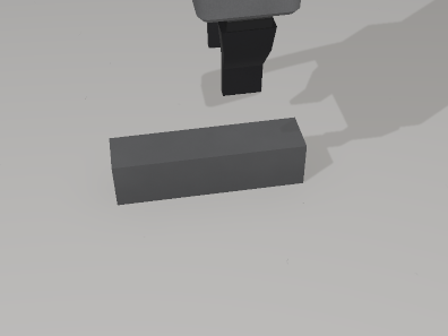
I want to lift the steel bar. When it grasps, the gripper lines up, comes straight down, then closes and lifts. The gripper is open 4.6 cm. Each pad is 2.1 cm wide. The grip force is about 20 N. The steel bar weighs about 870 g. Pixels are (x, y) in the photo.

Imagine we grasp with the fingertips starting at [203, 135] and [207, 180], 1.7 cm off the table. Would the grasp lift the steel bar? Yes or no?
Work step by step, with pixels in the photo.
Way in: clear.
The fingers overlap it by 1.2 cm from their tips.
Width at the pads: 3.2 cm
Once gripped, the pads press on it about 5° from head-on.
Weight: about 870 g
Center of mass: [207, 160], 0.1 cm horizontally from the middle of where it's gripped
The pads can hold that.
Answer: Yes
